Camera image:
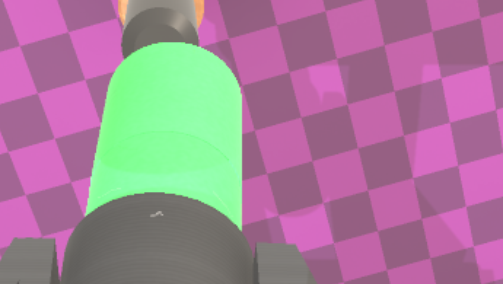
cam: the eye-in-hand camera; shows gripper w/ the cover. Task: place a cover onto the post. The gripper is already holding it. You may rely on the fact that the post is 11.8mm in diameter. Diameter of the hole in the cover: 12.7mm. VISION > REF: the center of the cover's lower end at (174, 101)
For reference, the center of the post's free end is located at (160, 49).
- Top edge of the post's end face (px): (159, 23)
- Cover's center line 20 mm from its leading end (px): (167, 188)
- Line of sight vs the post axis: 14.1°
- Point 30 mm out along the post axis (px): (159, 109)
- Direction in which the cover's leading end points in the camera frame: [-0.02, -0.63, 0.77]
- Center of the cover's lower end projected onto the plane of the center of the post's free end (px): (173, 61)
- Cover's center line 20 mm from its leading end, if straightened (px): (176, 152)
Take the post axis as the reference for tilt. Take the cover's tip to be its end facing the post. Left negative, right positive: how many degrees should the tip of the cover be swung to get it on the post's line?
-3.5°
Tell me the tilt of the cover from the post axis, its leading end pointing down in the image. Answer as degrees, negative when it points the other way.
-13.6
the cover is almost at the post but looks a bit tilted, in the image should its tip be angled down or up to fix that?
its tip should be angled down.
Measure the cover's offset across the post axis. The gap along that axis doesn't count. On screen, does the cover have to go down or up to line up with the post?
Up
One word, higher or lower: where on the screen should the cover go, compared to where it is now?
higher
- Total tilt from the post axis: 14.1°
